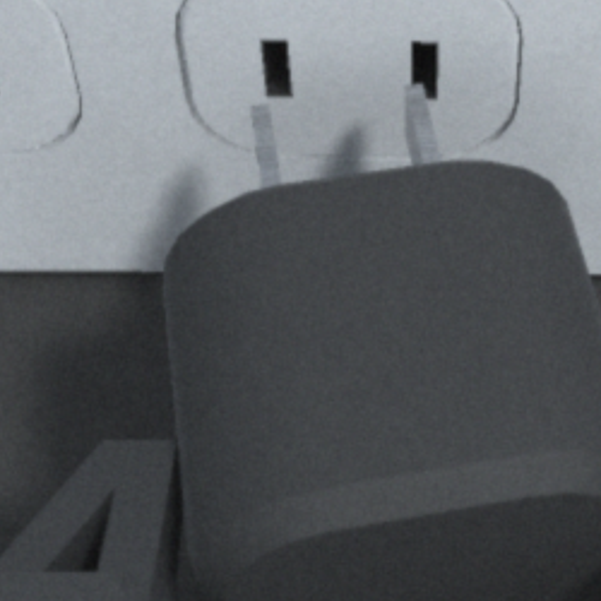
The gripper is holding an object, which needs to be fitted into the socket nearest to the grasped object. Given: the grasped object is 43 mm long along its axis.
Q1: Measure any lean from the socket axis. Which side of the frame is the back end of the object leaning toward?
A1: Right
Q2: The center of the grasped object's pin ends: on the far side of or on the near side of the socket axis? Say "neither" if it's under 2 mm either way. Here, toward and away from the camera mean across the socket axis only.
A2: neither
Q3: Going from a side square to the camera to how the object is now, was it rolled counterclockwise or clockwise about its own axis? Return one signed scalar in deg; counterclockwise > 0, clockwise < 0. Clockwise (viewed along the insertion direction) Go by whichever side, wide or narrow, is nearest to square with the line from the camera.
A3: -5
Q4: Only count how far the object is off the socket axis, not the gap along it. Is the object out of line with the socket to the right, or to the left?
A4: left
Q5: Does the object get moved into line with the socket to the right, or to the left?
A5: right
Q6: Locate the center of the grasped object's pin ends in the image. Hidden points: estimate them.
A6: [338, 117]
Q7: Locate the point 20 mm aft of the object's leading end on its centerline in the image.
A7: [376, 310]
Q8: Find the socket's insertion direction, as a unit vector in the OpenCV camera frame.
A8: [-0.01, -0.75, 0.66]
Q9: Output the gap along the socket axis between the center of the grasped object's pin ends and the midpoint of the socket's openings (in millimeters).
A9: 5.6
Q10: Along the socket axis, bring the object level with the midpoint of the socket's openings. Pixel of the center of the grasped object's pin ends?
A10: [341, 69]
